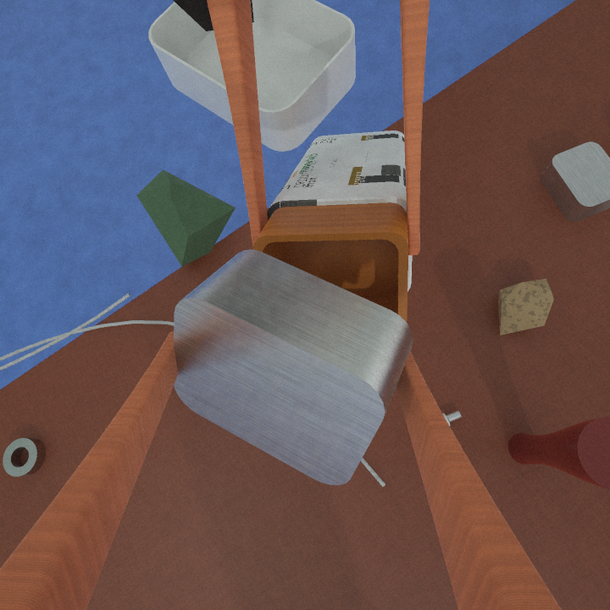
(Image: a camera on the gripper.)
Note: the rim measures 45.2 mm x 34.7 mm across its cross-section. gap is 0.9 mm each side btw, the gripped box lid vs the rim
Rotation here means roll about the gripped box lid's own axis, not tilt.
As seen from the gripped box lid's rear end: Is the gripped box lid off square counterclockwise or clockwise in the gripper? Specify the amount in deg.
9 degrees clockwise
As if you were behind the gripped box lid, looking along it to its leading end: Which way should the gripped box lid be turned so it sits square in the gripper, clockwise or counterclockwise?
Counterclockwise
